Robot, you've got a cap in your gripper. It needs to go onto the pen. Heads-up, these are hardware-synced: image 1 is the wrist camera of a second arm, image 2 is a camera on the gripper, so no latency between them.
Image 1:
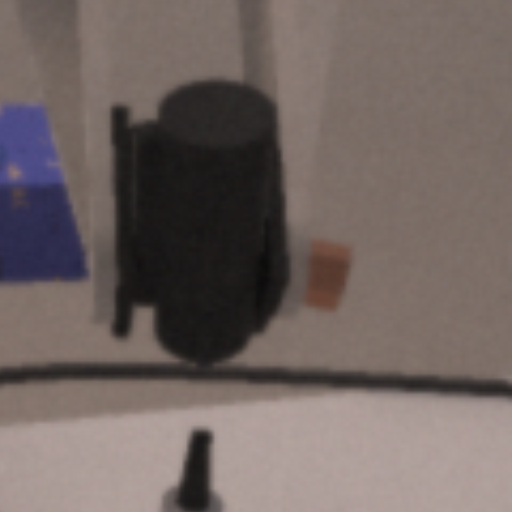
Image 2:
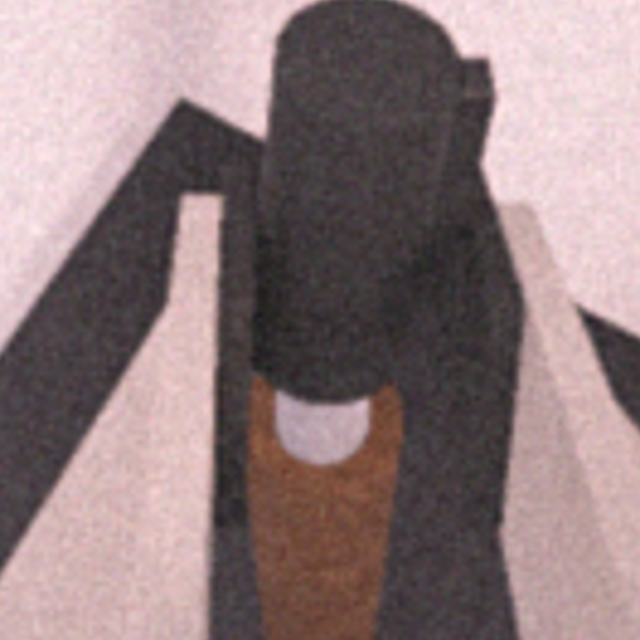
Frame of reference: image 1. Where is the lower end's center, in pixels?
x=202, y=331

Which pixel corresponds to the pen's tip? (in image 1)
x=201, y=434

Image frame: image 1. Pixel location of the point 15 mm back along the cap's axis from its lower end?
x=209, y=230

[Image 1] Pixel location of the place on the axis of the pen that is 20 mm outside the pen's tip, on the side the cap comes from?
x=221, y=283

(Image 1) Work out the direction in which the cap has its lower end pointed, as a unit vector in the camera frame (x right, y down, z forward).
[0.04, 0.63, 0.78]

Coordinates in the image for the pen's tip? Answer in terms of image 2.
x=322, y=309

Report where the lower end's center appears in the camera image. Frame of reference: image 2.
x=324, y=342

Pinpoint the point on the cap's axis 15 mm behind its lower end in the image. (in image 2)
x=345, y=210

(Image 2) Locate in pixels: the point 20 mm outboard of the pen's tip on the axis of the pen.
x=323, y=197

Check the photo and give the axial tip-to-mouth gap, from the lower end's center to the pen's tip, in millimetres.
10.1

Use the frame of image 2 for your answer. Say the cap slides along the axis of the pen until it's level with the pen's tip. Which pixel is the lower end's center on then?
x=323, y=390

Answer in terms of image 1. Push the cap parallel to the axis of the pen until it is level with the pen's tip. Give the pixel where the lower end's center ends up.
x=194, y=402

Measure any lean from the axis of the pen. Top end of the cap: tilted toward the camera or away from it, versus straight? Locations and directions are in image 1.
Toward

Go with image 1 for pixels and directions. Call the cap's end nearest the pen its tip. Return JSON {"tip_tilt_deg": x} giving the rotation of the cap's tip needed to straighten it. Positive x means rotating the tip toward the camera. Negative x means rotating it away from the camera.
{"tip_tilt_deg": 15}

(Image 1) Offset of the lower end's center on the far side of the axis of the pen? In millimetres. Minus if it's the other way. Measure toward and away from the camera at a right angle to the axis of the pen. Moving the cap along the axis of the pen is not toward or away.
6.7

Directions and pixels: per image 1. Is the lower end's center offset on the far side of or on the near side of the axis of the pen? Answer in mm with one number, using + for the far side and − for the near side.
6.7

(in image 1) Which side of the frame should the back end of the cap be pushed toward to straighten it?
Right

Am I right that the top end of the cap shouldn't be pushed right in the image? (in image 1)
No
